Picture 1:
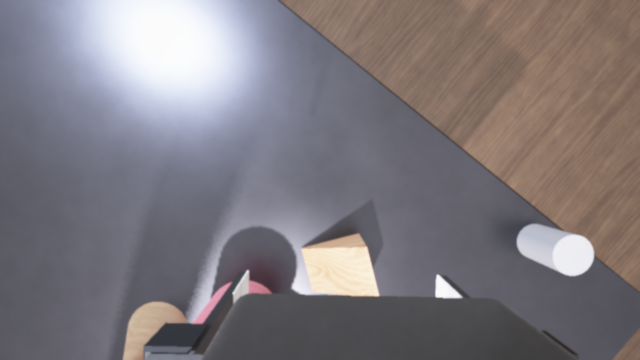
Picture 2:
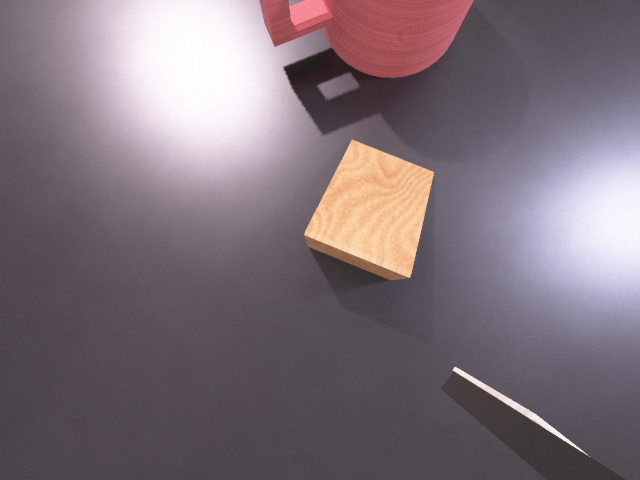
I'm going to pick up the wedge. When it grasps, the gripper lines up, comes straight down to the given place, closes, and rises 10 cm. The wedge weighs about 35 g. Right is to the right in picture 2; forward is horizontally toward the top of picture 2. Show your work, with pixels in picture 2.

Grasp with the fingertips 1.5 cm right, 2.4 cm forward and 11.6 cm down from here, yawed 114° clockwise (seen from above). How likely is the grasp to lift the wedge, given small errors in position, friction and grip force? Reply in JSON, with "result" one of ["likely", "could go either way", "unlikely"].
Open fingertips: (430, 89) and (538, 277)
Their height above the table: 2.4 cm
Way in: clear.
Between the pads: nothing. They close 2.4 cm to the side of it.
Answer: {"result": "unlikely"}
